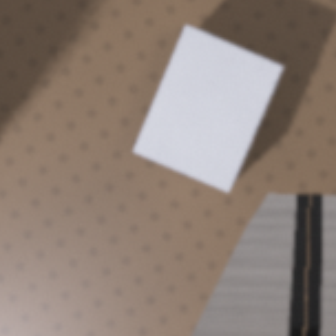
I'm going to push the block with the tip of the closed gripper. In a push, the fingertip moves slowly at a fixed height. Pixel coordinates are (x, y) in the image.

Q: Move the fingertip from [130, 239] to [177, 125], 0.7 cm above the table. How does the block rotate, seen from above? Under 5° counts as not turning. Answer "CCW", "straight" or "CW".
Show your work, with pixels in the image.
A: In the image, it goes mostly up.
The center of mass is at [212, 107].
The push's line passes left of the center of mass.
Pushing up, left of the center of mass, turns it clockwise.
Answer: CW
